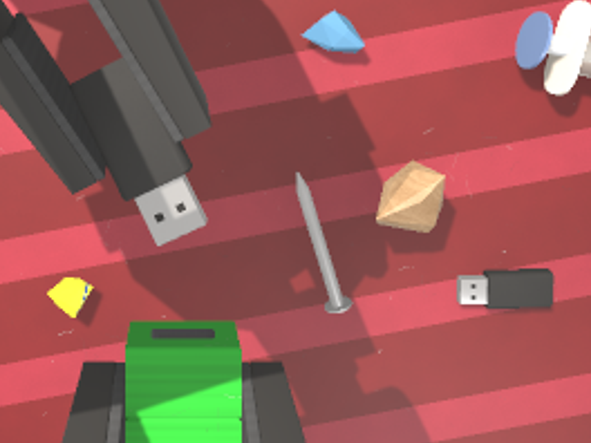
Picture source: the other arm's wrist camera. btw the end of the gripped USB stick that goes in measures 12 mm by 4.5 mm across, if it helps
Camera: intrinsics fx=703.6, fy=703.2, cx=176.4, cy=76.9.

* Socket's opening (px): (182, 333)
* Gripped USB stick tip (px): (183, 233)
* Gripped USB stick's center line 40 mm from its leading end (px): (104, 72)
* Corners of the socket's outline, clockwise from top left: (151, 328), (214, 328), (215, 338), (150, 338)
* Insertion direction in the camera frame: [0.00, 1.00, 0.02]
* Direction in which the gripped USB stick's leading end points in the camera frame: [0.44, 0.90, -0.05]
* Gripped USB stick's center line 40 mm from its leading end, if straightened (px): (183, 53)
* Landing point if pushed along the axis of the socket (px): (183, 302)
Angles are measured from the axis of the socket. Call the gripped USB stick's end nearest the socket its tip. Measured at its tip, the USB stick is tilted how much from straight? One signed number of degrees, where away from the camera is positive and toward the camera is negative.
-4°
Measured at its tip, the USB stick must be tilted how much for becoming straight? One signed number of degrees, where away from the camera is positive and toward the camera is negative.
+4°
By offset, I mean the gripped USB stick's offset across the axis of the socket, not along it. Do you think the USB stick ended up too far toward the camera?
No
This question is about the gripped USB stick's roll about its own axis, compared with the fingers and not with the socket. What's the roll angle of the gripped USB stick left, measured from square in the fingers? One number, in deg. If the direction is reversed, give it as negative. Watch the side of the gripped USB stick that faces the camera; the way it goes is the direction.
0
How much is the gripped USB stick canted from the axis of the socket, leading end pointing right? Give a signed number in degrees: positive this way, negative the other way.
26
